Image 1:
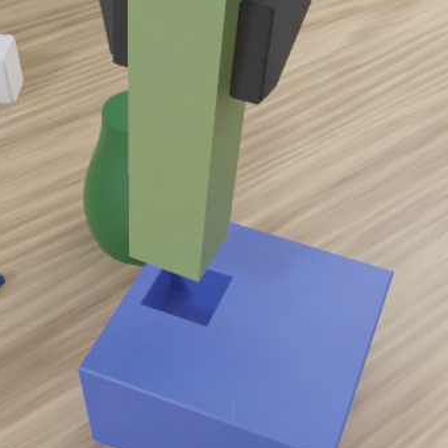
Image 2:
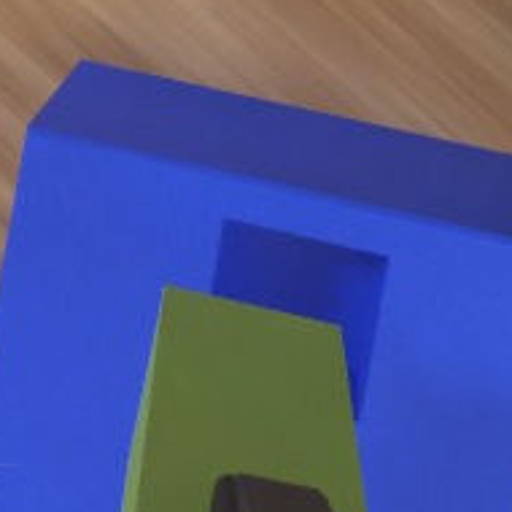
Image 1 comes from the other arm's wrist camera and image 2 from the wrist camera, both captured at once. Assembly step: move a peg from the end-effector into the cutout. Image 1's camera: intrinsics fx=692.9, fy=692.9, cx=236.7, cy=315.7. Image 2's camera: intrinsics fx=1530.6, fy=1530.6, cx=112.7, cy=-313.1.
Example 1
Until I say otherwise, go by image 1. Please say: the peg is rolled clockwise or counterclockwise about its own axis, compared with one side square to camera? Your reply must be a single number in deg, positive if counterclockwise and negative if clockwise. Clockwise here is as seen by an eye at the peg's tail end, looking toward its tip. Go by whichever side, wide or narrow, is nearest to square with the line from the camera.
-22.6
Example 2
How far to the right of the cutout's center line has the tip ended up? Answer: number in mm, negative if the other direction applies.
-2
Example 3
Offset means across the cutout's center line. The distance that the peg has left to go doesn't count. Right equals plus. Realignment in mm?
2 mm
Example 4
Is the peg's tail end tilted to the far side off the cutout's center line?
Yes
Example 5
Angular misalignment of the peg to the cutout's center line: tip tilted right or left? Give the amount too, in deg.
Left, 3.2 degrees
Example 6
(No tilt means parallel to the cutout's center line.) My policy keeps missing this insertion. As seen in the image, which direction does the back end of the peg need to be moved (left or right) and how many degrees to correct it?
Left, 3.2 degrees
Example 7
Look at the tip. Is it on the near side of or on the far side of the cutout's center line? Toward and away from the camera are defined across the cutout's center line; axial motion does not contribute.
Near side
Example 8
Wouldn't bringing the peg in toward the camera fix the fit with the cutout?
No
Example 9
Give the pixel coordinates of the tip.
[179, 246]
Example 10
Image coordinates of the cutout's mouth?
[187, 289]
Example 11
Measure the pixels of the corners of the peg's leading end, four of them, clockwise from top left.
[162, 213], [227, 236], [198, 281], [129, 256]
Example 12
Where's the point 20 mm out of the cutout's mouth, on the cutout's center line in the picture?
[187, 247]
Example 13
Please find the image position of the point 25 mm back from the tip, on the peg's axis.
[184, 178]
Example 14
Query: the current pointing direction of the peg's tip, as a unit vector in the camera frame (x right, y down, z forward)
[-0.11, 0.67, 0.74]
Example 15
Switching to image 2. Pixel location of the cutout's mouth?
[290, 320]
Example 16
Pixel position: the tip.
[234, 390]
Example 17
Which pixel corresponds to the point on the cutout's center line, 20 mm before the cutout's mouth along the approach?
[284, 380]
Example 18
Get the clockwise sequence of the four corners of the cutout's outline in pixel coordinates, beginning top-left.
[223, 219], [388, 258], [358, 422], [194, 381]
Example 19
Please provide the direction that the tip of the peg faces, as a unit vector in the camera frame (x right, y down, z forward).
[0.09, -0.02, 1.00]
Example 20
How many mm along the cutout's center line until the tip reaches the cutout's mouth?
26 mm
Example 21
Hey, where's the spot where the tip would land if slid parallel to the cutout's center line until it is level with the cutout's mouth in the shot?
[248, 310]
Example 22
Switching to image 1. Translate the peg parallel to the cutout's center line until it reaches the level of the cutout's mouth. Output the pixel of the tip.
[180, 302]
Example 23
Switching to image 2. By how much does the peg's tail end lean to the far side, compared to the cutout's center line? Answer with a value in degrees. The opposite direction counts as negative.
1.8
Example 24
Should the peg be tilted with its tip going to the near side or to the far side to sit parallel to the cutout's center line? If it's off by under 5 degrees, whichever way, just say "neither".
neither
